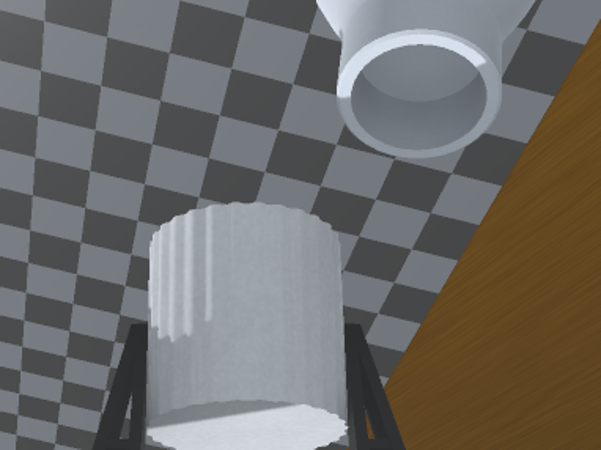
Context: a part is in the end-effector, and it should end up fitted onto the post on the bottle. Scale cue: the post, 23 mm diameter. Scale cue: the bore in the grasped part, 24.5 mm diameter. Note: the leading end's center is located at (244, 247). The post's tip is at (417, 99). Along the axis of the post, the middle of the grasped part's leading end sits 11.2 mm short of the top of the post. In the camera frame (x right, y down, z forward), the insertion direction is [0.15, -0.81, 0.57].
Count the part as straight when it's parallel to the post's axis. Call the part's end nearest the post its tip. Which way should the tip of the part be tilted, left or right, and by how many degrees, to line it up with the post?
Right, 8 degrees
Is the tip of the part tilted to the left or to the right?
The tip is tilted to the left.
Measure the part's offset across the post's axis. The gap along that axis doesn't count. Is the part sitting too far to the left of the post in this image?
Yes
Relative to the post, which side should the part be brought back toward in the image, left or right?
Right
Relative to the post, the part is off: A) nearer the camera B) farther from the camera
B
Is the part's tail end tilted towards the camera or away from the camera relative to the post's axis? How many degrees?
16° away
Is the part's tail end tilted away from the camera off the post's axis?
yes
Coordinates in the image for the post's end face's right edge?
(496, 107)
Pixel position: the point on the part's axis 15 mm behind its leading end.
(245, 339)
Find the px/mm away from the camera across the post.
5.7
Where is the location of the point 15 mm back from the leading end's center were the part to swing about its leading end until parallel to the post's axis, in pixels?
(231, 324)
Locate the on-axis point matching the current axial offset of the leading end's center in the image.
(414, 155)
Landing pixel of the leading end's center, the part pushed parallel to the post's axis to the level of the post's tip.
(254, 195)
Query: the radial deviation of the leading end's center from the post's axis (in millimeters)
31.7
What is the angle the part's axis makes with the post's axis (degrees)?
18
